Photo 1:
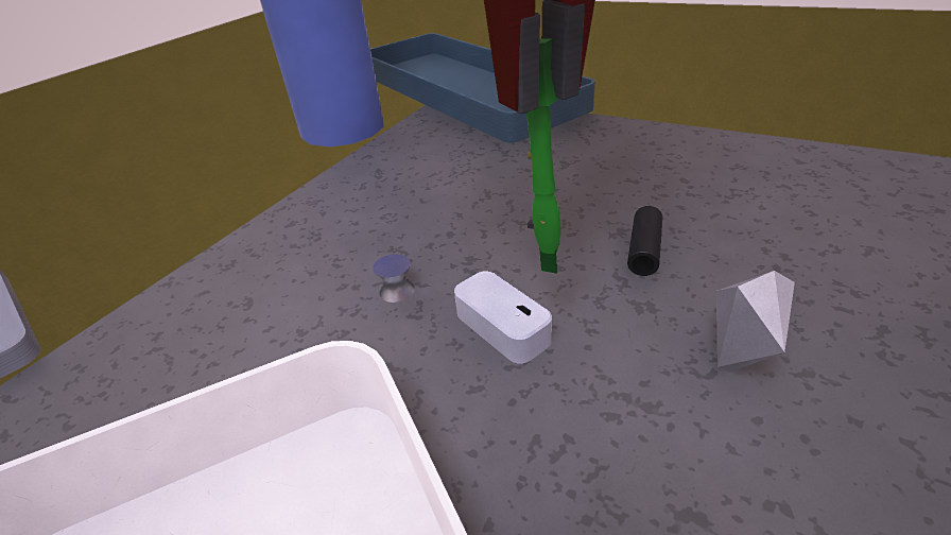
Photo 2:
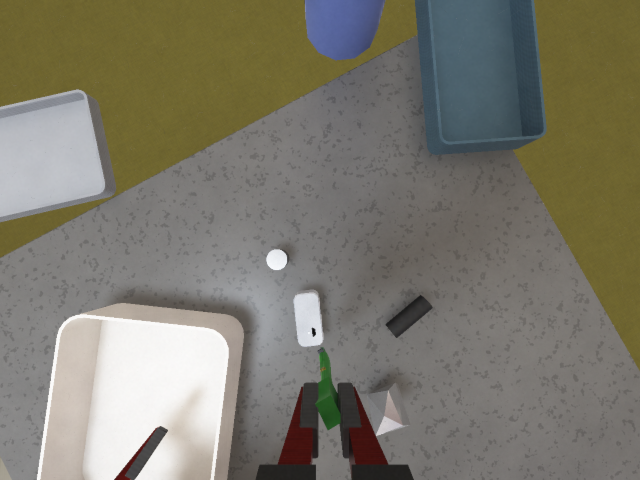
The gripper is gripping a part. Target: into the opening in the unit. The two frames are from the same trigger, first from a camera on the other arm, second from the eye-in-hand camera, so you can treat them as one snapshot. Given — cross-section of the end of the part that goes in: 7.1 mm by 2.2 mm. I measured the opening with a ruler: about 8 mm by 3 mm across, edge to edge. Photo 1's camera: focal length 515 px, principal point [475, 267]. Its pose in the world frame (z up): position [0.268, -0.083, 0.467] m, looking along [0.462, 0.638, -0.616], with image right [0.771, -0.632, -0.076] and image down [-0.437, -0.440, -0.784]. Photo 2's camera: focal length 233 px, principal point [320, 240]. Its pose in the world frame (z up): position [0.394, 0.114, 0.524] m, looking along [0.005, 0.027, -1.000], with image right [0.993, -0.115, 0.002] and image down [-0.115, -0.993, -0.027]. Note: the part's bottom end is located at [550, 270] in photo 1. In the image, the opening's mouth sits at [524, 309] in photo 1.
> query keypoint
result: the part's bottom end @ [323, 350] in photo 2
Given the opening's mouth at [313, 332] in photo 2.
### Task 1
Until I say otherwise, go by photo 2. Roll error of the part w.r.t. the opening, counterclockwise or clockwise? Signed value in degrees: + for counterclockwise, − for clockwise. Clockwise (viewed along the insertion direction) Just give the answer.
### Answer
+21

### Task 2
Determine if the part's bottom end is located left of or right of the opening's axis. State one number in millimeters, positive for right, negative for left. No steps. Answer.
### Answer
+8.6

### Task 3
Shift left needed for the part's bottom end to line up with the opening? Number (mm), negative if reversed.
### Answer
+8.6

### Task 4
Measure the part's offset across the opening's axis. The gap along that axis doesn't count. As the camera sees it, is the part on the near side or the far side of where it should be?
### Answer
the far side

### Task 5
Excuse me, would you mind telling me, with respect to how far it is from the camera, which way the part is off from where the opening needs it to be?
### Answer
Too far from the camera

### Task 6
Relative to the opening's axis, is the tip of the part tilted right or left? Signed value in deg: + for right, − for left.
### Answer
0

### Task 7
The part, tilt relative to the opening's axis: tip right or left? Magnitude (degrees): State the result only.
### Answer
0°

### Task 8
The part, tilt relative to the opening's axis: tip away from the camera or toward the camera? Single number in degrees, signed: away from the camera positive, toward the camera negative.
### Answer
+8
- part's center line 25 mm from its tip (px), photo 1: [546, 215]
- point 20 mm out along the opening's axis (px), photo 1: [523, 274]
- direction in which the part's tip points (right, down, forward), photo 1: [0.14, 0.85, 0.52]
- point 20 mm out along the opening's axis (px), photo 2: [313, 341]
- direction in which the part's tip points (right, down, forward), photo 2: [-0.01, 0.16, 0.99]
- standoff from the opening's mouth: 21.7 mm
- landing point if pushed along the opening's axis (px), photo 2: [323, 339]
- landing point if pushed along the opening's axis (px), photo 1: [549, 309]

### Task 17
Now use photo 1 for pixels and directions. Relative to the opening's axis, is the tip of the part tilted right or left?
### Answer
right
